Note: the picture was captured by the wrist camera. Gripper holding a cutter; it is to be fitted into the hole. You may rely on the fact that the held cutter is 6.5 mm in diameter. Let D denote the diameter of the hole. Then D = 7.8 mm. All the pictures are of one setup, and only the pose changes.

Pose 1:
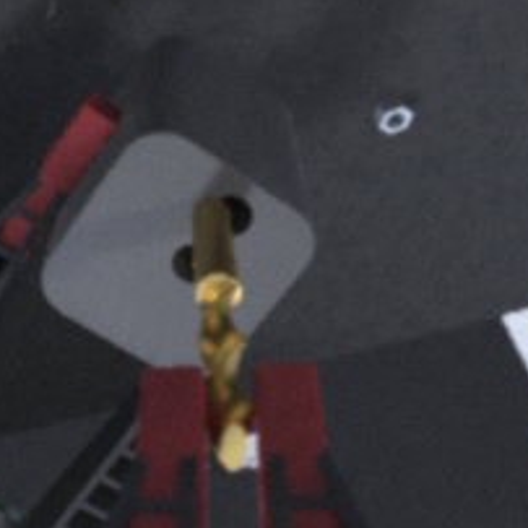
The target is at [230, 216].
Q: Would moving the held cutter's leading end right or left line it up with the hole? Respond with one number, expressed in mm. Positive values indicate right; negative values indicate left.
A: 3.4

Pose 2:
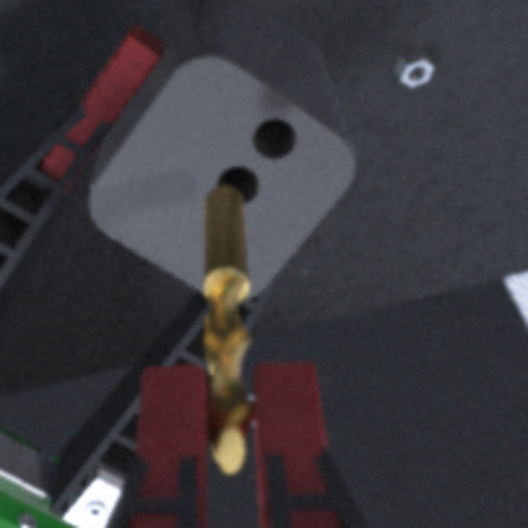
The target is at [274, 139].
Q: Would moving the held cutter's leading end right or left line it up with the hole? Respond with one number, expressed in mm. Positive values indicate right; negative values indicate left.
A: 9.6
